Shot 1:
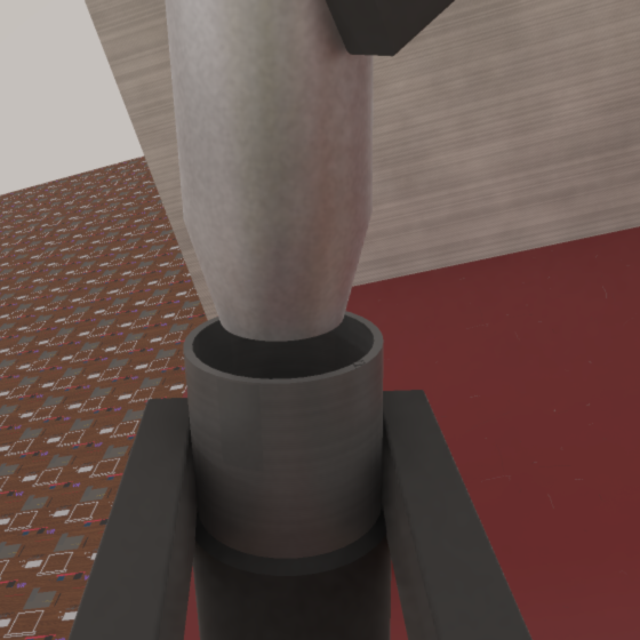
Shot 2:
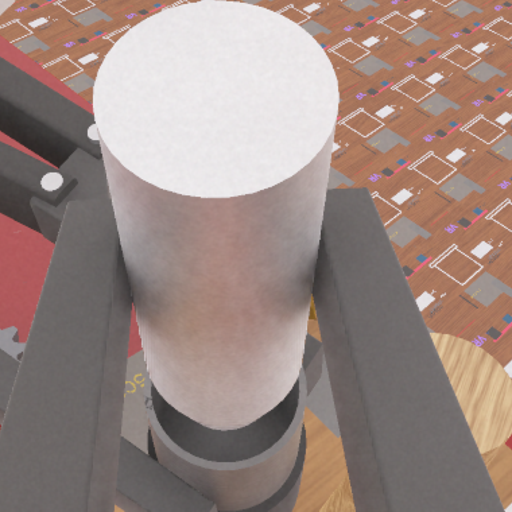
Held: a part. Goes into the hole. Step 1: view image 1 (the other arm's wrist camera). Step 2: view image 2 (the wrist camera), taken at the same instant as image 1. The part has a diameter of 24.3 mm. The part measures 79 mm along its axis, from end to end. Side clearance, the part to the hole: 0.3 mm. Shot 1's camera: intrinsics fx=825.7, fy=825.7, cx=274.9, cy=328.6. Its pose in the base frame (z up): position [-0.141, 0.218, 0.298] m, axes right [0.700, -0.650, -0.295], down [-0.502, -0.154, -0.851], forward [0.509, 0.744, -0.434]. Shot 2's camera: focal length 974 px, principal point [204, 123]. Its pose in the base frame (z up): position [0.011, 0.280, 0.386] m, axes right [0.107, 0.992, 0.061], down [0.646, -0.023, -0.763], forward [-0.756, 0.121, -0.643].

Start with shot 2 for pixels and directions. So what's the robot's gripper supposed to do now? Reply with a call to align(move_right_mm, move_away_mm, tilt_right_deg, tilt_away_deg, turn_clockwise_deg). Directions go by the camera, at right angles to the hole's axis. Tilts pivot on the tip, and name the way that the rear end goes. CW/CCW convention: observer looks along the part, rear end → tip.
align(0.0, 0.0, 0, 0, 0)
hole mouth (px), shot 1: [282, 339]
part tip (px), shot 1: [282, 317]
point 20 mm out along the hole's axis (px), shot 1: [277, 195]
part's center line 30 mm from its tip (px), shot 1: [272, 88]
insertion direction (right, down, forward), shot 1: [0.04, 0.92, 0.38]
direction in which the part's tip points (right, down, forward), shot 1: [0.04, 0.92, 0.38]
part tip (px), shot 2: [224, 379]
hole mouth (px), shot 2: [225, 387]
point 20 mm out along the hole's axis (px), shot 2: [223, 339]
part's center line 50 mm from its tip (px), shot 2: [220, 232]
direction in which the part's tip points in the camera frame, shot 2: [0.03, 0.58, 0.82]
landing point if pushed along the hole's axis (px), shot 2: [225, 387]
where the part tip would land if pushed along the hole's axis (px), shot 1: [282, 339]
